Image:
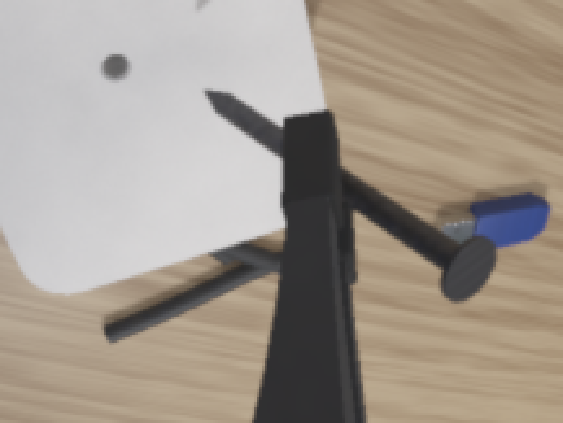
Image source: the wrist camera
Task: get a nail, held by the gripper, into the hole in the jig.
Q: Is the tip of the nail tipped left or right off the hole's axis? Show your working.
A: Tip at (204, 90)
50 mm back along its center line: (359, 196)
If it were straight, that would be at (263, 245)
The difference has a component of 108.5 px right
At about 6.04 px/mm, that's 108.5 / 6.04 = 18.0 mm
Its rear end leans asin(18.0 / 50) = 21° that way, so its tip points left
Answer: left

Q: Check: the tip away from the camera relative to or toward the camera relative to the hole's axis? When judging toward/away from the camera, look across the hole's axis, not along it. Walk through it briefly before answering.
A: Tip at (204, 90), hole at (115, 67)
Gap along the axis ≈ 14.0 mm
Pushed straight in, it lands at (192, 58)
Its miss has a component of 13.3 px away from the camera
Scale that way ≈ 4.04 px/mm
Offset = 13.3 / 4.04 = 3.3 mm
Answer: away

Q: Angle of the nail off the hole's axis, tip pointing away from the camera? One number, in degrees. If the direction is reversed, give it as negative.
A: 1

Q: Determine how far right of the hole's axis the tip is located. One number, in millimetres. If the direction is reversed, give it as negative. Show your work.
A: Tip at (204, 90), hole at (115, 67)
Gap along the axis ≈ 14.0 mm
Pushed straight in, it lands at (192, 58)
Its miss has a component of 76.1 px right
Scale that way ≈ 4.66 px/mm
Offset = 76.1 / 4.66 = 16.3 mm
Answer: 16.3
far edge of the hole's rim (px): (119, 78)
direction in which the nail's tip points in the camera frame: [-0.58, -0.34, 0.74]
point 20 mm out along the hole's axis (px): (127, 116)
